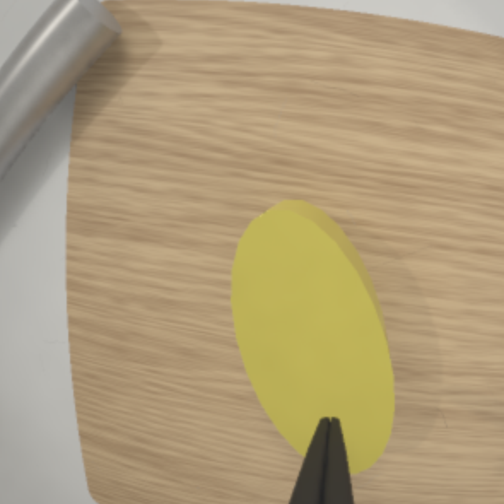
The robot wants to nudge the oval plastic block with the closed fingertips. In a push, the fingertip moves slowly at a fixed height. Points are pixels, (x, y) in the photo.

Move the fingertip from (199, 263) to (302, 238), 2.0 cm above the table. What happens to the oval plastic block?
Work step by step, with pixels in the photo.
In the photo, it goes mostly right.
The center of mass is at (318, 340).
The push's line passes above the center of mass.
Pushing right, above the center of mass, turns it clockwise.
Answer: It slides, and turns clockwise by about 25° (seen from above).
